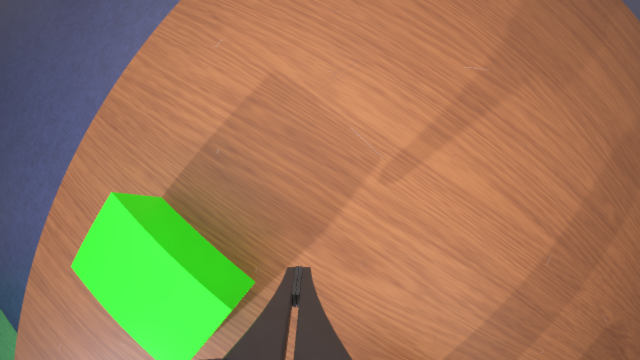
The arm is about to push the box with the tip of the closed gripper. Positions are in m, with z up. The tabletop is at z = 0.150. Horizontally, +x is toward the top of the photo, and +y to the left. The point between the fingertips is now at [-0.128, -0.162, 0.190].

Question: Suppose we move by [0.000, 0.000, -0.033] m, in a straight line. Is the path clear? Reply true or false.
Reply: true

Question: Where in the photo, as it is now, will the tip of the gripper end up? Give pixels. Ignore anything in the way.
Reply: [302, 261]

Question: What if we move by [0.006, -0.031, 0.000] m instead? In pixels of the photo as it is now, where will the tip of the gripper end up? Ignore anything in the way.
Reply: [354, 260]

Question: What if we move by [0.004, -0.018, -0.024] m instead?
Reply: [330, 258]

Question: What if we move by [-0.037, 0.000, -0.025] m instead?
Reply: [302, 317]
